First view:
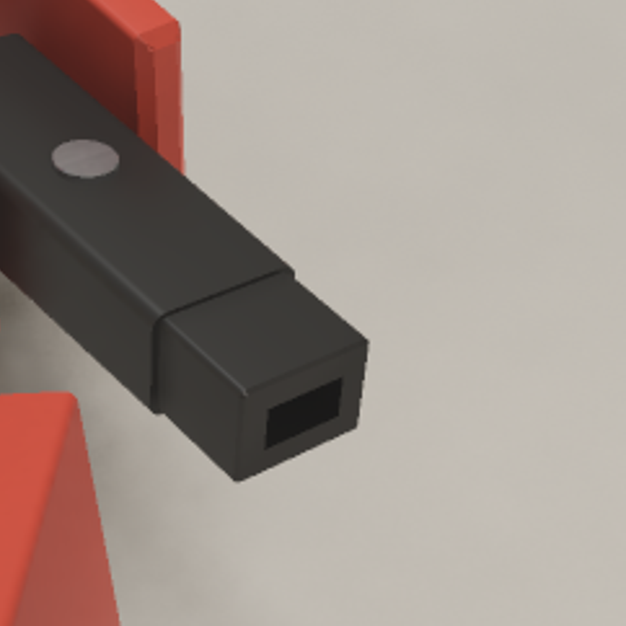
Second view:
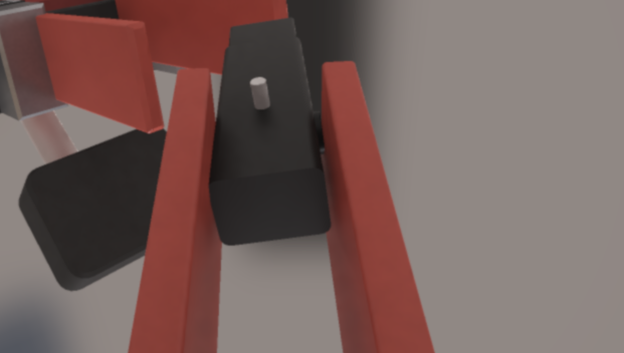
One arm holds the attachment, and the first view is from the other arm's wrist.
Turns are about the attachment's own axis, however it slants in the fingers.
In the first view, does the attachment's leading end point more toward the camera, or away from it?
toward
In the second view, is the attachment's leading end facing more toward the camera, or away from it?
away
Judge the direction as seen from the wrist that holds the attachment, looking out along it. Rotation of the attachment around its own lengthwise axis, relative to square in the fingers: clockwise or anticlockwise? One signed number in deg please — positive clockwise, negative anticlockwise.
-7
